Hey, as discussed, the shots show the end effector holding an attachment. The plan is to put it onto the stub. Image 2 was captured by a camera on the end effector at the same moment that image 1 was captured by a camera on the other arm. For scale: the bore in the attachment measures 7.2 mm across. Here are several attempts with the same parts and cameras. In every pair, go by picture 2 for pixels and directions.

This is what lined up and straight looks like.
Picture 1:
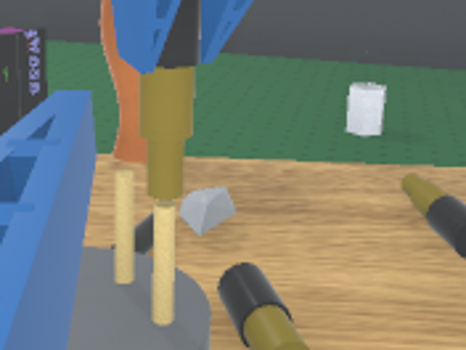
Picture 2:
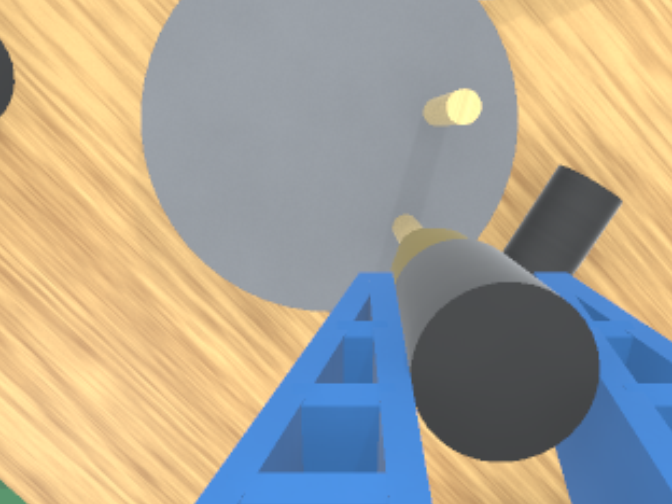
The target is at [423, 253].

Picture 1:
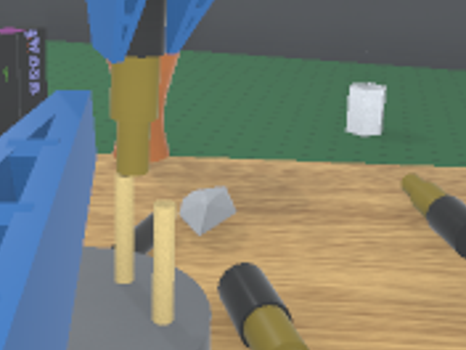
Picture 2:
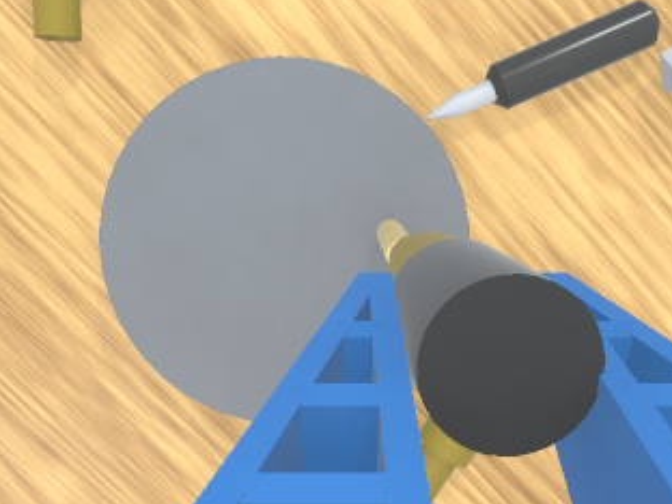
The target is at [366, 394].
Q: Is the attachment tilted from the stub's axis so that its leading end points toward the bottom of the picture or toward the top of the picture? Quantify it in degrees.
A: 0°

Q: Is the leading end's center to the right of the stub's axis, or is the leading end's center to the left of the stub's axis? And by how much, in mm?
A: right, 10 mm

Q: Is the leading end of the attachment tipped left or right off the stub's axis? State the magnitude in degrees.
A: left, 2°

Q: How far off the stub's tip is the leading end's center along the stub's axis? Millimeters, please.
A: 1 mm

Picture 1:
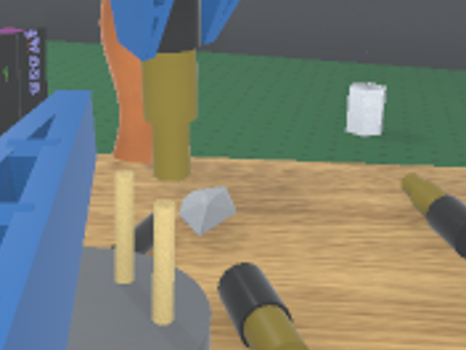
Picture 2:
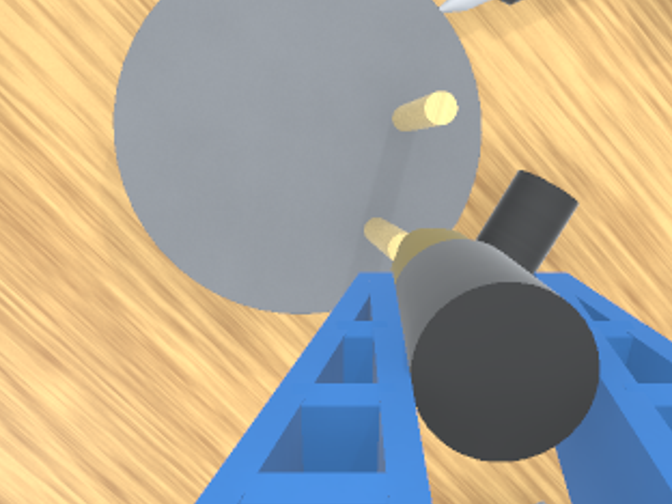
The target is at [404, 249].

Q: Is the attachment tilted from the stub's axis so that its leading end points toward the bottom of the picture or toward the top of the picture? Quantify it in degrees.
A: up, 2°

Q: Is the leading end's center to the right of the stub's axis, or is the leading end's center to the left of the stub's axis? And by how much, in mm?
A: right, 2 mm

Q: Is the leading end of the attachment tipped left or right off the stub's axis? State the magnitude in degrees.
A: right, 5°

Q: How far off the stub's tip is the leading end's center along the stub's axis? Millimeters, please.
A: 9 mm
